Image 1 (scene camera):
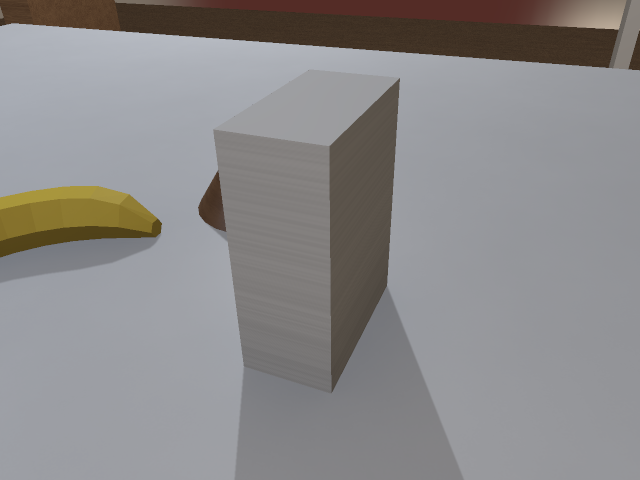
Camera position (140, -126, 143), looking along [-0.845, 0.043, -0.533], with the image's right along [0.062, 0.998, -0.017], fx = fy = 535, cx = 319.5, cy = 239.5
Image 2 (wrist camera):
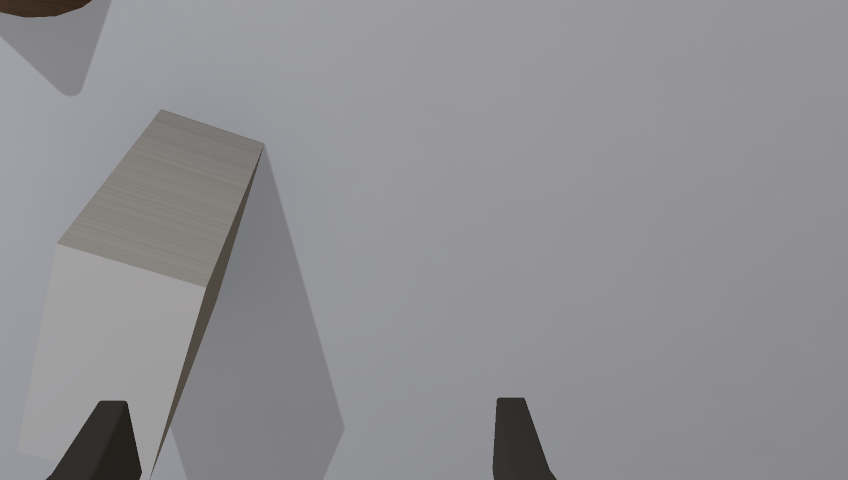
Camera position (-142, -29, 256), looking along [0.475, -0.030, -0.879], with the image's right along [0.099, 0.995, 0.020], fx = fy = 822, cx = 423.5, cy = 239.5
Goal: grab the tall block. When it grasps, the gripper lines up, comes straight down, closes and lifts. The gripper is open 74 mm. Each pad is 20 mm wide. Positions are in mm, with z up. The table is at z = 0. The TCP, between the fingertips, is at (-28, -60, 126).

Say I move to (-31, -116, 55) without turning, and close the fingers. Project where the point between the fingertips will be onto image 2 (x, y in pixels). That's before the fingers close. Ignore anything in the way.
(141, 275)

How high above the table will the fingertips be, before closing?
55 mm

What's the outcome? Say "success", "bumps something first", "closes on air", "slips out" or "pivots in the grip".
success
